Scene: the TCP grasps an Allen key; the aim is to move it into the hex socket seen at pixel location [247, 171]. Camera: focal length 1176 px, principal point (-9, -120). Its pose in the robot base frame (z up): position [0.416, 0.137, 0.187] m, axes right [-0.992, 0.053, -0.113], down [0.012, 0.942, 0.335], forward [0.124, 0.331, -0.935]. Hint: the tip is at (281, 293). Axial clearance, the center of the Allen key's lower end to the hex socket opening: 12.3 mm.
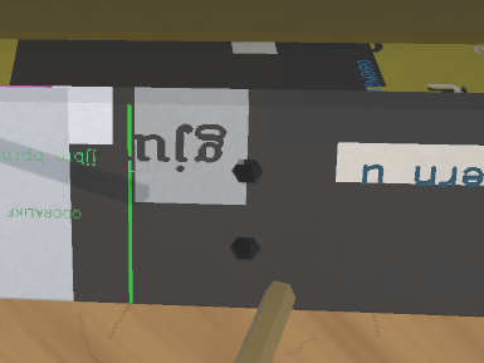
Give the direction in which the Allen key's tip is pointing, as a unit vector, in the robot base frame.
[-0.29, 0.21, -0.93]
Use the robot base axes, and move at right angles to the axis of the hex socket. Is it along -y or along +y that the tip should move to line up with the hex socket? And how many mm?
-y, 7.9 mm
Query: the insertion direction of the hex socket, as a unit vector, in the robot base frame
[0.00, 0.00, -1.00]
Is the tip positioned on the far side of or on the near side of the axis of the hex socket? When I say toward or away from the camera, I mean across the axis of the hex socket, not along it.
far side
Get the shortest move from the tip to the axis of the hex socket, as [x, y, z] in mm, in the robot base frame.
[2.8, -7.9, 0.0]
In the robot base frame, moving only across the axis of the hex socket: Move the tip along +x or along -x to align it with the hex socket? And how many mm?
+x, 2.8 mm
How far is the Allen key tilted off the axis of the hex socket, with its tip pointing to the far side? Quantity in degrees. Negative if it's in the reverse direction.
15
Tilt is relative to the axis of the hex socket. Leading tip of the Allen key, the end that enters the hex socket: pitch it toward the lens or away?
Toward the lens
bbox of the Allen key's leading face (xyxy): [266, 280, 295, 307]
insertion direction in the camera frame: [0.11, -0.34, 0.94]
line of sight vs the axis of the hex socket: 34°
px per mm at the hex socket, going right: 8.4
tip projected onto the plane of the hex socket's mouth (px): (269, 227)
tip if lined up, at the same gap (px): (257, 234)
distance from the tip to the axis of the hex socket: 8.4 mm
